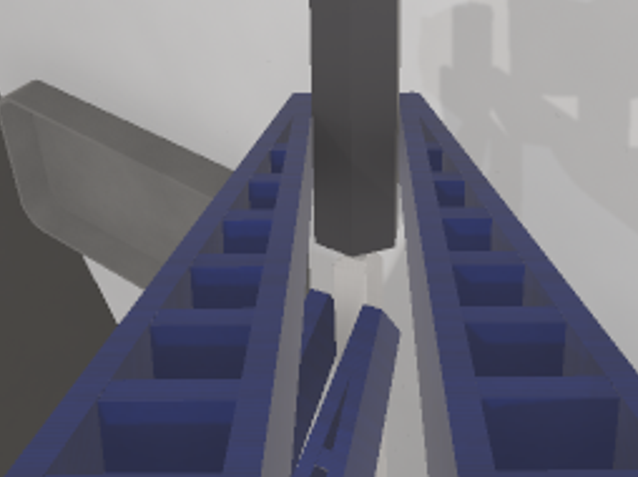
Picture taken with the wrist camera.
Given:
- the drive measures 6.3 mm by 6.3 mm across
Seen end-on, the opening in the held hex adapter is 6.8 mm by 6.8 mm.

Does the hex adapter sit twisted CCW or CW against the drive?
It sits twisted 22° CCW.

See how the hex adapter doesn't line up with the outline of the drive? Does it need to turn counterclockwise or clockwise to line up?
clockwise

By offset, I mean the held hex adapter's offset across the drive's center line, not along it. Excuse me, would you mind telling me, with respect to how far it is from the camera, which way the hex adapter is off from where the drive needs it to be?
Too near the camera

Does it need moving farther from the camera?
Yes.

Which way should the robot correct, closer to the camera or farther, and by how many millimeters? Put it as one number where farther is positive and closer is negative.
+2.8 mm
